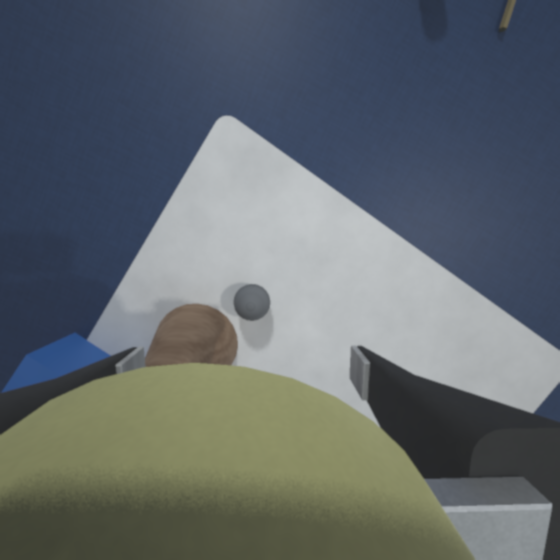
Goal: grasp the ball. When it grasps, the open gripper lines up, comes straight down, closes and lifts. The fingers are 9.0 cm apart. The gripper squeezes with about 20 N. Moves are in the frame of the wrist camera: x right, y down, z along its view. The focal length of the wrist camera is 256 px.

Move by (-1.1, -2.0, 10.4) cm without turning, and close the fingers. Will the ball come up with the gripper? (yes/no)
yes

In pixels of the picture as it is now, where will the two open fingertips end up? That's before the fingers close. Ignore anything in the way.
(197, 299) and (304, 299)

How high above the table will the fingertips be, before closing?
1.6 cm
